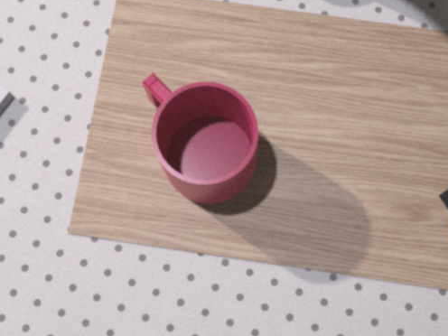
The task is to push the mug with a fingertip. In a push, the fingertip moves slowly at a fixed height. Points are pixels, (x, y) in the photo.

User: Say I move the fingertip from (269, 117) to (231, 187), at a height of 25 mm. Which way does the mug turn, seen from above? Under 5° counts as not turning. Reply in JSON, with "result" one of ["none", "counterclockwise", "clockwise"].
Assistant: {"result": "clockwise"}
